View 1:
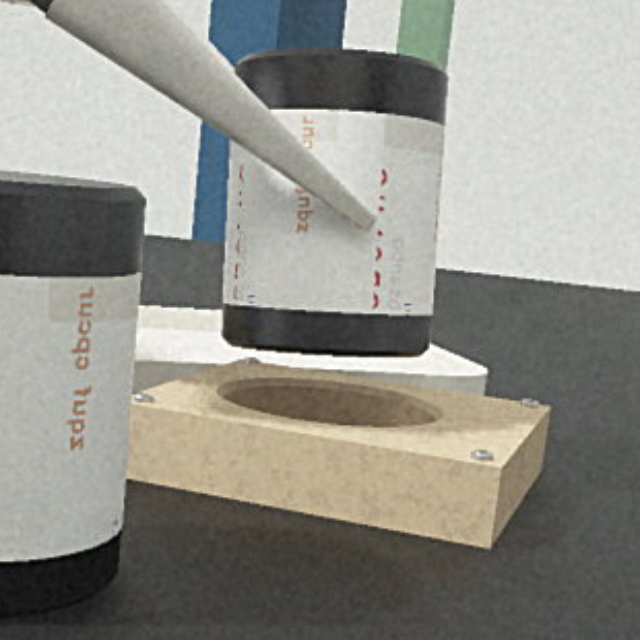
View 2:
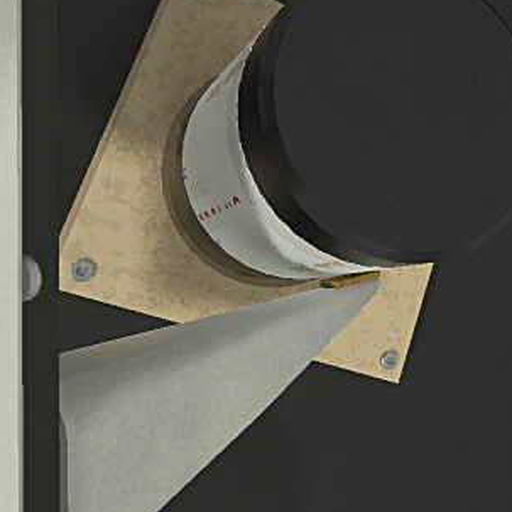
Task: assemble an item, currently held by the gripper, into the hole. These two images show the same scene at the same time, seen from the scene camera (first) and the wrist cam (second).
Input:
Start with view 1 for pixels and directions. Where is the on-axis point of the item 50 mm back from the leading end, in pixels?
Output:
[335, 161]
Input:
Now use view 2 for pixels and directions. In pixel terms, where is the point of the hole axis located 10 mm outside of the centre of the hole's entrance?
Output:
[293, 170]
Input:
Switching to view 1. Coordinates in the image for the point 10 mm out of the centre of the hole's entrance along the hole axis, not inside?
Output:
[333, 364]
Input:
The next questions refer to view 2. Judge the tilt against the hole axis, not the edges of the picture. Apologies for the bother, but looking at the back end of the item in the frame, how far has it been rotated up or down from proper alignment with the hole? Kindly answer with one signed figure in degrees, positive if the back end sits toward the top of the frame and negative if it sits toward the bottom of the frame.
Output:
+5°
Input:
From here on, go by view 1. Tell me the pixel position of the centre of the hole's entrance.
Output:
[329, 400]
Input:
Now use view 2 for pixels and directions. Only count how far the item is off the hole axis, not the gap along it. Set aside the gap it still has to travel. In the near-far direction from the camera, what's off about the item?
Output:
It's too near the camera.
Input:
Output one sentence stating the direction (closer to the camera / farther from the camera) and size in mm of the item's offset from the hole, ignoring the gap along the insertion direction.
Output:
The item is 2.9 mm closer to the camera.
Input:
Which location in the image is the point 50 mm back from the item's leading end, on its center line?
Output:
[364, 131]
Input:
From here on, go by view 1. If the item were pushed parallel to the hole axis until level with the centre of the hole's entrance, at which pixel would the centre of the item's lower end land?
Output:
[319, 399]
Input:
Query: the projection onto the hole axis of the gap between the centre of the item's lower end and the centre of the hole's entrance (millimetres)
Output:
13.8 mm
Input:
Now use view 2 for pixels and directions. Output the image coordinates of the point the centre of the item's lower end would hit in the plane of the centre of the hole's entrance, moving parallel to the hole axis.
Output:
[270, 173]
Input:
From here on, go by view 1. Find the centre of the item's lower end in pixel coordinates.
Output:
[324, 349]
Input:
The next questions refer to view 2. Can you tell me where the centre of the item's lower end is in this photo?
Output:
[288, 170]
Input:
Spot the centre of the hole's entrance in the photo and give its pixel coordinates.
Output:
[280, 173]
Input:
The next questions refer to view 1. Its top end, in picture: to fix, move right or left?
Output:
right
